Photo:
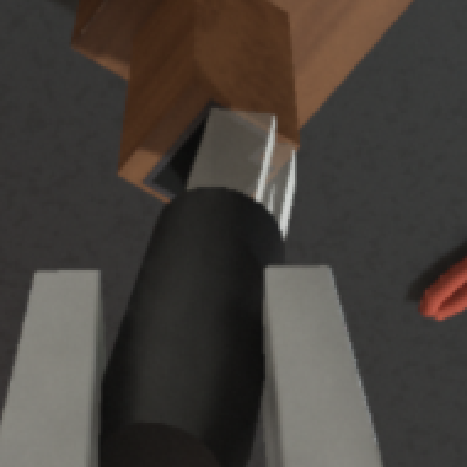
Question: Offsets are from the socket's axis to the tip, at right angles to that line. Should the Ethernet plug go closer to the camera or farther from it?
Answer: Farther
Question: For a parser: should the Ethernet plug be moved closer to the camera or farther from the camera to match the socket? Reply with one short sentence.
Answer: It should be moved farther from the camera.
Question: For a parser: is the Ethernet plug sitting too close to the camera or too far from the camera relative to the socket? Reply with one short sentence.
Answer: It is too close to the camera.
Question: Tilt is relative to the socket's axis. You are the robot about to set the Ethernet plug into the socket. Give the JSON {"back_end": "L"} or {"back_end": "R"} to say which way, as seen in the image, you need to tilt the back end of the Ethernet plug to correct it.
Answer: {"back_end": "R"}
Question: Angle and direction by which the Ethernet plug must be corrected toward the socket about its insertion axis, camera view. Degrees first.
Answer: 35° clockwise
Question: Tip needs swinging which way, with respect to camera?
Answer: Toward the camera.
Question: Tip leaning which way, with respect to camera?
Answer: Away from the camera.
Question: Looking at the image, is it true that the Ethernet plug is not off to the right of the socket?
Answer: No
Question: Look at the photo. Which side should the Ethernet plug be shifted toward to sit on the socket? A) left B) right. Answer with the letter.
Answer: A
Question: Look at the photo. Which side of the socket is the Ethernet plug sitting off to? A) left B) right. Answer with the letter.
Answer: B
